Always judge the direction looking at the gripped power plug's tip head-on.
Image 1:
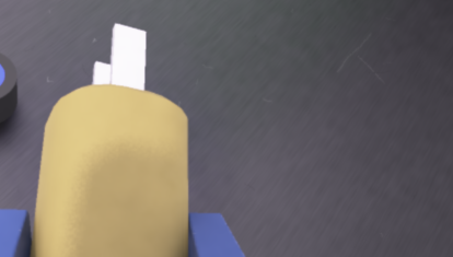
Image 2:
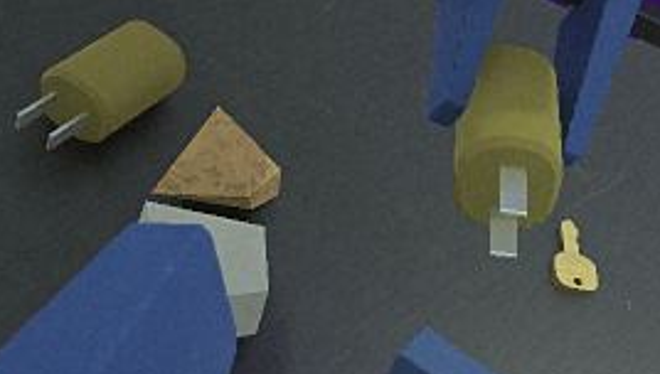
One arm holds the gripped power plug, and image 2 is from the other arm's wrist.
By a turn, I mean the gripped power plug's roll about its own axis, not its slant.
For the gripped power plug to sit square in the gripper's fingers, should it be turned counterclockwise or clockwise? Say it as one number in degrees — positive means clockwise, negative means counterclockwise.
+18
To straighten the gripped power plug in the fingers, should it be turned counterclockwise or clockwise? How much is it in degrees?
18° clockwise
